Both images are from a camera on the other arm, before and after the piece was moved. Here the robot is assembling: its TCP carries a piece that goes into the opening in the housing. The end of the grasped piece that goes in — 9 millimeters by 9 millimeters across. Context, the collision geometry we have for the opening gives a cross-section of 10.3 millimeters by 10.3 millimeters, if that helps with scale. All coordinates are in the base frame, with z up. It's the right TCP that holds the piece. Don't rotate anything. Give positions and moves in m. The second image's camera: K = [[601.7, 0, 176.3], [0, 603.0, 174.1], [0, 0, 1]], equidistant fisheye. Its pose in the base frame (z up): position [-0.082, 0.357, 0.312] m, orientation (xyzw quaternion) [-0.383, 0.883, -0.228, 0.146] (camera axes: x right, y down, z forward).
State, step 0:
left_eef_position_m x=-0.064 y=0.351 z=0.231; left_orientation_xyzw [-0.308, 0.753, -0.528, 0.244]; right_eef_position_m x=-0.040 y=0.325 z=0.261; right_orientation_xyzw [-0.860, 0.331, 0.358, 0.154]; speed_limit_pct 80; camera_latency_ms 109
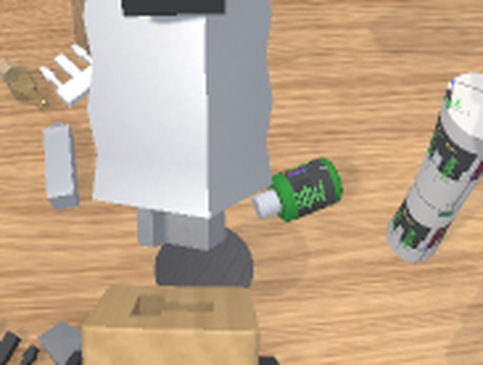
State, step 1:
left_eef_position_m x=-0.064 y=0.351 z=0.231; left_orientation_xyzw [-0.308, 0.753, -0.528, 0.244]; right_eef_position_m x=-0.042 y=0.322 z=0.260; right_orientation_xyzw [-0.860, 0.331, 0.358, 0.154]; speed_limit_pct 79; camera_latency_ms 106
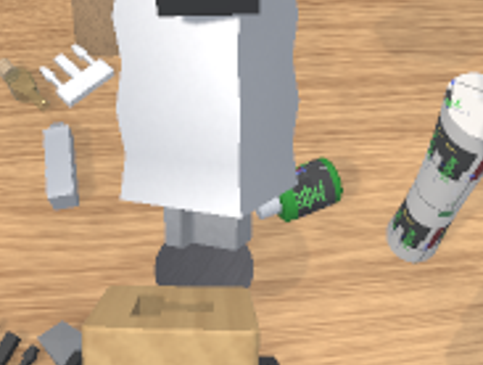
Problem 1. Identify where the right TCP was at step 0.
x=-0.040 y=0.325 z=0.261
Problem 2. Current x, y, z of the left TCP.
x=-0.064 y=0.351 z=0.231
